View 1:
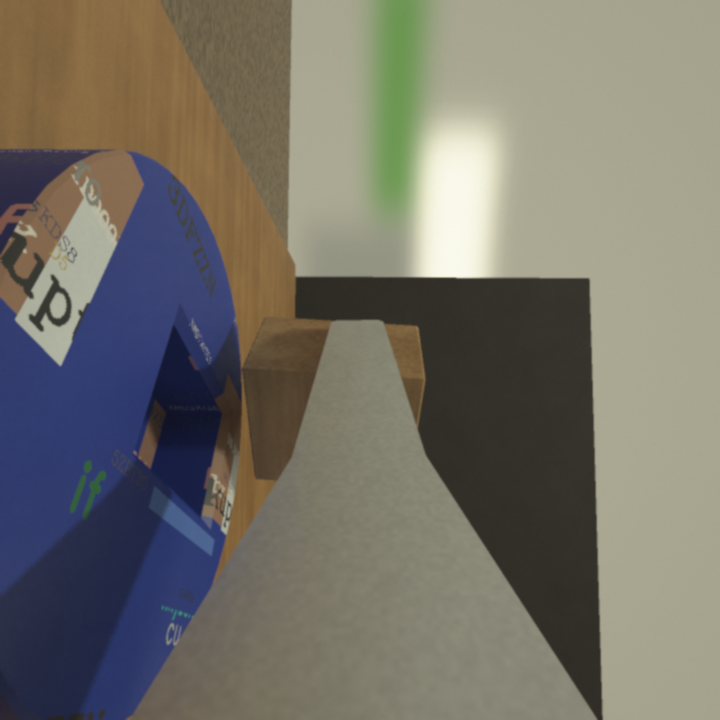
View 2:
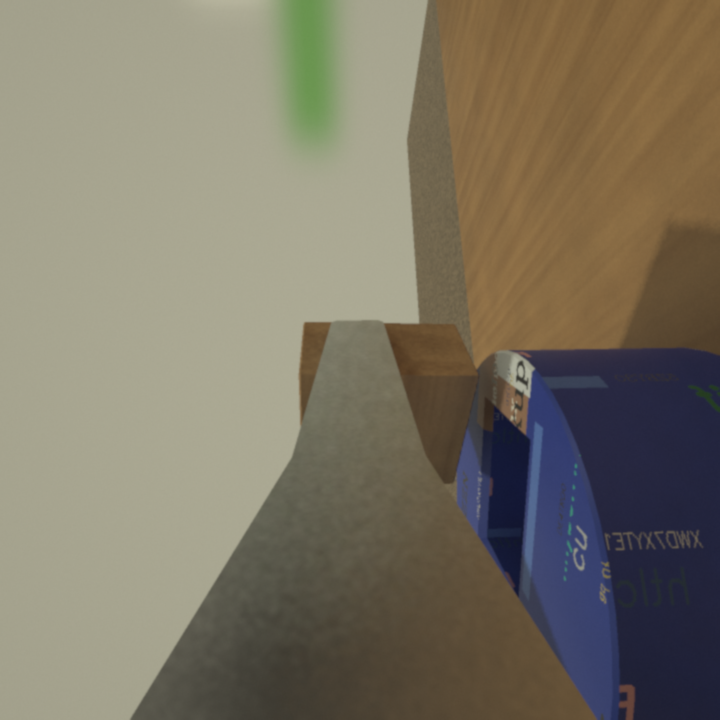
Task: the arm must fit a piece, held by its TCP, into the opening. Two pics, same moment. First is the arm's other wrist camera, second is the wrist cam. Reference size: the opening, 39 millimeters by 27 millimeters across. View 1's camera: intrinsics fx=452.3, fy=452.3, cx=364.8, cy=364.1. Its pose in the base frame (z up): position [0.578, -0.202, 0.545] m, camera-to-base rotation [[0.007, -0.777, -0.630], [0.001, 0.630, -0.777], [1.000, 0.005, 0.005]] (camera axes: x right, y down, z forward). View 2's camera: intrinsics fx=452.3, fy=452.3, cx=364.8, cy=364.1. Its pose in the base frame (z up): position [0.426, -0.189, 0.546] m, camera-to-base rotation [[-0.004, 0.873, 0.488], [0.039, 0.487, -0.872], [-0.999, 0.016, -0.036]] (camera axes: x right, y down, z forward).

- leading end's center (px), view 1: (259, 397)
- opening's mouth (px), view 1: (196, 426)
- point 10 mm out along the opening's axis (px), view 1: (244, 426)
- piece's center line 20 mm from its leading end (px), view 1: (334, 402)
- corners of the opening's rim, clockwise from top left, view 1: (180, 317), (229, 413), (209, 518), (141, 448)
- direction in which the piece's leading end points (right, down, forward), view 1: [-1.00, -0.06, -0.01]
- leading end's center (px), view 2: (454, 403)
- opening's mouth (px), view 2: (499, 498)
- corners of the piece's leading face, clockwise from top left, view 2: (455, 326), (479, 376), (454, 481), (437, 424)
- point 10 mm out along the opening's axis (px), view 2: (458, 499)
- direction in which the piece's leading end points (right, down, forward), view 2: [1.00, 0.01, 0.09]
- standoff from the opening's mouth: 7 mm
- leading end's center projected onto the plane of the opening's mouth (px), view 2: (481, 403)
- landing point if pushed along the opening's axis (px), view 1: (231, 397)
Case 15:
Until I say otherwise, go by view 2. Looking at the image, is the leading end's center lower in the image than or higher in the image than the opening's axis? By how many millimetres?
24 mm higher
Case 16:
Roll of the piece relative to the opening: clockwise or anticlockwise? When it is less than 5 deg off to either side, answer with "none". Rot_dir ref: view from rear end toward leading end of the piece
clockwise
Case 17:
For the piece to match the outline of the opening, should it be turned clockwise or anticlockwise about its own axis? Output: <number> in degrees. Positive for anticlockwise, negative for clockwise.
21.7
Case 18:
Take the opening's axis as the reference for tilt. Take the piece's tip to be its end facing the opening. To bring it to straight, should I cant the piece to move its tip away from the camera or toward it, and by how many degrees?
Tip toward the camera, 3.1°
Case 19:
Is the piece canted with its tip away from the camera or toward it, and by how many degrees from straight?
Tip away from the camera, 3.1°
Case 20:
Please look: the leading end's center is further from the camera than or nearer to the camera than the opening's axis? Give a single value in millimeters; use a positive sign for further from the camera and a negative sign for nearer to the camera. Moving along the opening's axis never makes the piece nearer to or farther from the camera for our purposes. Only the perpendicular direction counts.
9
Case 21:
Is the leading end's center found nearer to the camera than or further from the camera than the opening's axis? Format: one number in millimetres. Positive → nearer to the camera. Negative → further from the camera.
-9
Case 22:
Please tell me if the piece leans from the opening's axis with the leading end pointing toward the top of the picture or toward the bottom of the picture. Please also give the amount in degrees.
0.8 deg down
